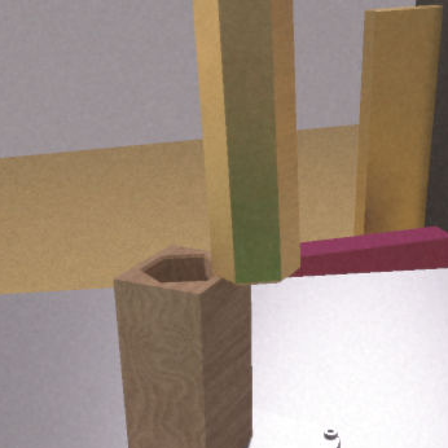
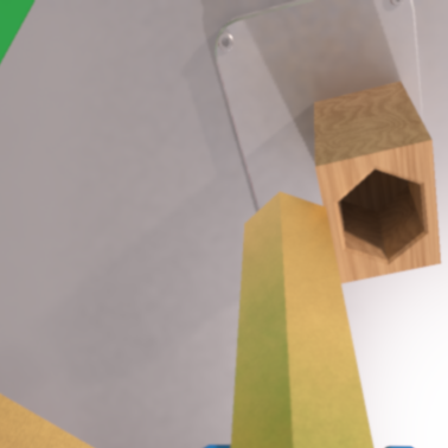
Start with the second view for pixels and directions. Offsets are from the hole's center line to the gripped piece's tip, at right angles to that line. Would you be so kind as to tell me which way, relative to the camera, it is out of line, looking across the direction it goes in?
Away from the camera

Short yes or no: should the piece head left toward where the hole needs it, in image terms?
No

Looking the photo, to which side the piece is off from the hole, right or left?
Left

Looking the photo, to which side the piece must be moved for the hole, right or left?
Right

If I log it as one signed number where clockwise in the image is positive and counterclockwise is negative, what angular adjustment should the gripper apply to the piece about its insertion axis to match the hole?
-2°

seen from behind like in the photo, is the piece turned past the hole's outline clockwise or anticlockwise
clockwise

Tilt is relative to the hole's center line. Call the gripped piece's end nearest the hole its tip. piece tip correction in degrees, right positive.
3
